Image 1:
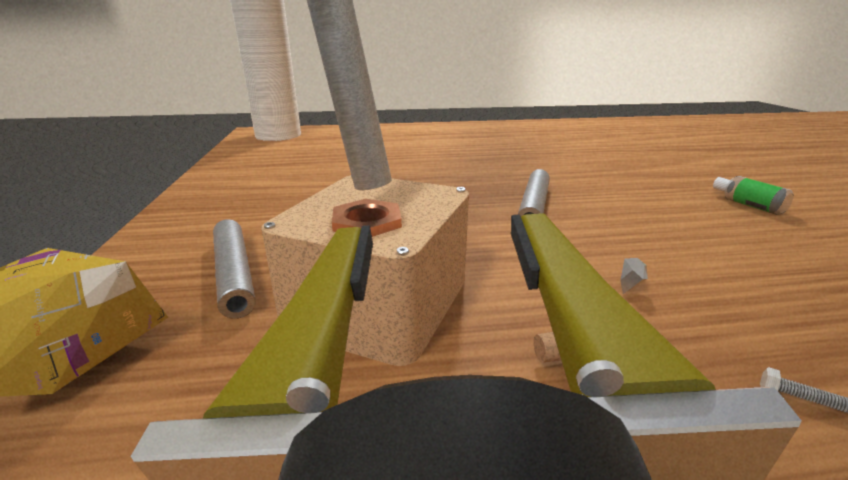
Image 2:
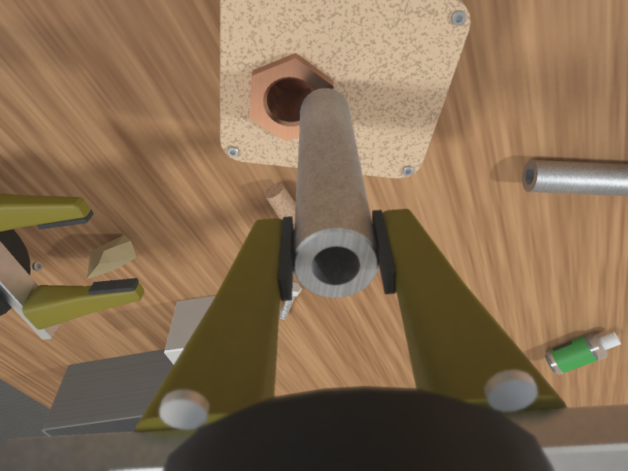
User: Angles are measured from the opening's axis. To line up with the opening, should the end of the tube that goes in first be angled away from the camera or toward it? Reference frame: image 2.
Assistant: toward

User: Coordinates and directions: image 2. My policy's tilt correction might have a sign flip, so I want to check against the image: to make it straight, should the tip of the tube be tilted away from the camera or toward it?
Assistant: The tip should be tilted toward the camera.

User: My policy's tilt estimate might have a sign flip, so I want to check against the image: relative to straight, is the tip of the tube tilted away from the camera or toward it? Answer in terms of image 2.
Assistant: The tip is tilted away from the camera.

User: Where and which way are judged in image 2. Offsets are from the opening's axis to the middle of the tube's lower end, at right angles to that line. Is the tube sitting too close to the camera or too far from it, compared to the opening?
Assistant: Too close

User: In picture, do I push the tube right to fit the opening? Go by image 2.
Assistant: No

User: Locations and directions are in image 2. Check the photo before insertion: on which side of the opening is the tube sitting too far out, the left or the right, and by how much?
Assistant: The right, 13 mm

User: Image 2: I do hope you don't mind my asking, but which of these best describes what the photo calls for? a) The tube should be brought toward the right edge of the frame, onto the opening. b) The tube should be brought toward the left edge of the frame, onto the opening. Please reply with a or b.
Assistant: b
